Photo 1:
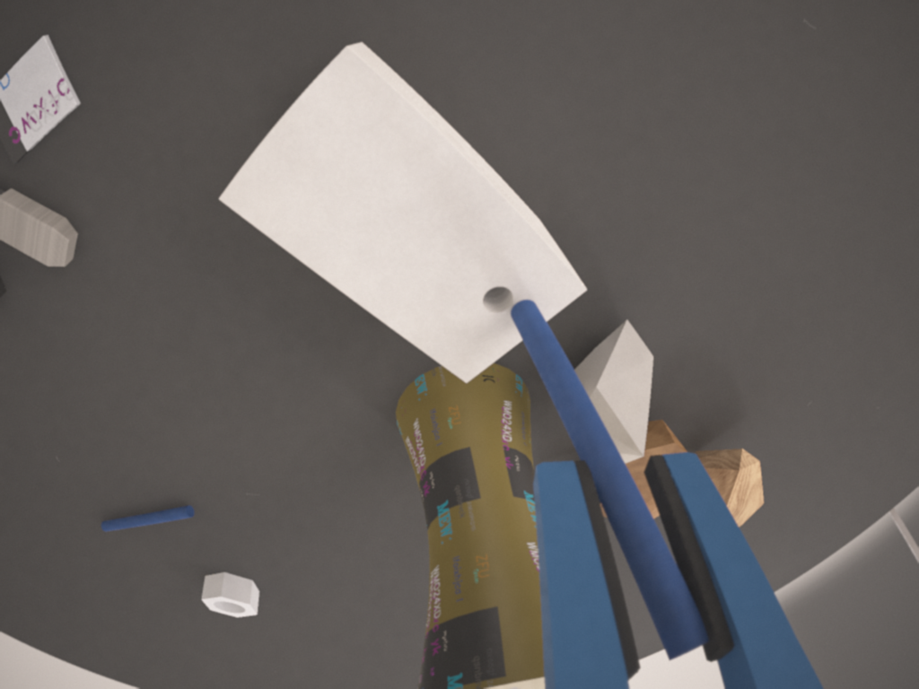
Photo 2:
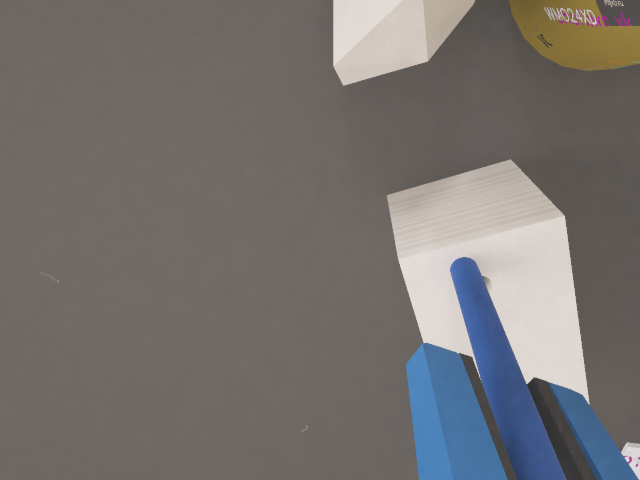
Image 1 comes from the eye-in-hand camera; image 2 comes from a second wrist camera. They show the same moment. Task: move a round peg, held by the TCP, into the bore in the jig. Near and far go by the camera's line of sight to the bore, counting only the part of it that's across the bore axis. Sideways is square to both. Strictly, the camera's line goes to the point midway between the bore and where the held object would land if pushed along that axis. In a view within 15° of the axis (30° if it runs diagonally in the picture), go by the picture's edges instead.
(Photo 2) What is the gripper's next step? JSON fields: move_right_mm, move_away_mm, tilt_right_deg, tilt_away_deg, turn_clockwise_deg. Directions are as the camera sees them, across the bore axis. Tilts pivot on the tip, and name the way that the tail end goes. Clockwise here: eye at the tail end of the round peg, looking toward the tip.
{"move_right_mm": 1.3, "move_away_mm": 6.2, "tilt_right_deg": 1, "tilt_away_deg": 6, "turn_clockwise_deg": 0}
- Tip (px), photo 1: (523, 311)
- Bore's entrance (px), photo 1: (498, 299)
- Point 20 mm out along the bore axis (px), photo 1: (520, 362)
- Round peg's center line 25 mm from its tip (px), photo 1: (568, 395)
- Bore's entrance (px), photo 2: (478, 288)
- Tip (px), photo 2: (463, 269)
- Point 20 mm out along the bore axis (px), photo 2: (503, 345)
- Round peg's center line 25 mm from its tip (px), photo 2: (485, 332)
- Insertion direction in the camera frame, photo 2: [0.05, -0.45, 0.89]
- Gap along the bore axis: 0.4 mm
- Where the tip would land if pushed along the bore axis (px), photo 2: (463, 268)
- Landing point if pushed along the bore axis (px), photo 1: (523, 309)
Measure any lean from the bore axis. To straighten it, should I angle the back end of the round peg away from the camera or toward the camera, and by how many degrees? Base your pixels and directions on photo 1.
Toward the camera, 4 degrees
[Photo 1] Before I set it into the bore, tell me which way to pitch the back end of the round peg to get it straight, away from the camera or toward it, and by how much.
Toward the camera by 4°
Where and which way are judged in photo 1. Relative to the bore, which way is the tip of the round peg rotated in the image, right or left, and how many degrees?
Left, 4 degrees
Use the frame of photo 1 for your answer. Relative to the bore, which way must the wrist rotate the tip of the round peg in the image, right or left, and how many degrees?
Right, 4 degrees
